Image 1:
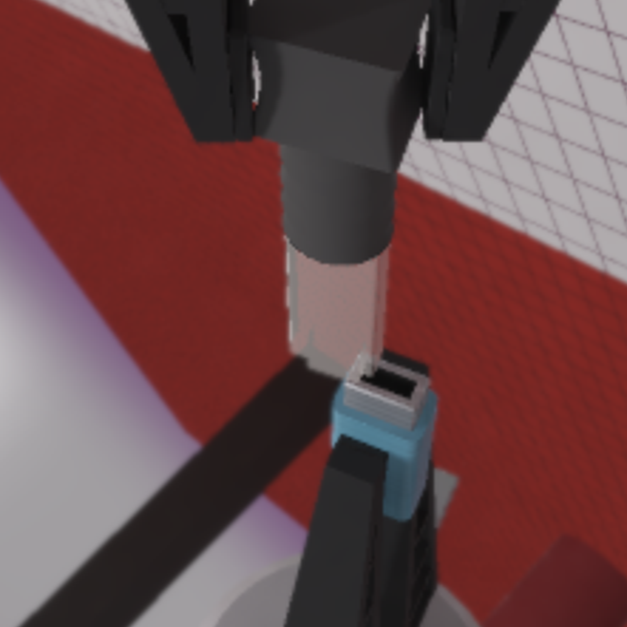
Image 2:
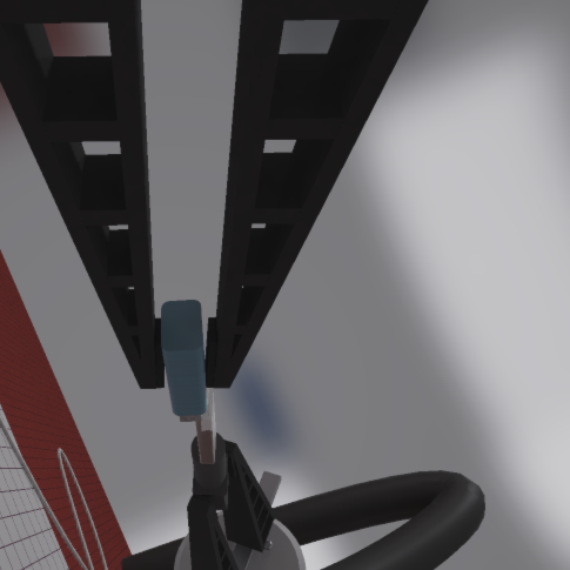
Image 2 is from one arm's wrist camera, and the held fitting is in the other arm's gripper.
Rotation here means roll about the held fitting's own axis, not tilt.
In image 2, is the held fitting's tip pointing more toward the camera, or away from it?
toward

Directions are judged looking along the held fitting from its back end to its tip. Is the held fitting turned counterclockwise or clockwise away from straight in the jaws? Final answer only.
clockwise
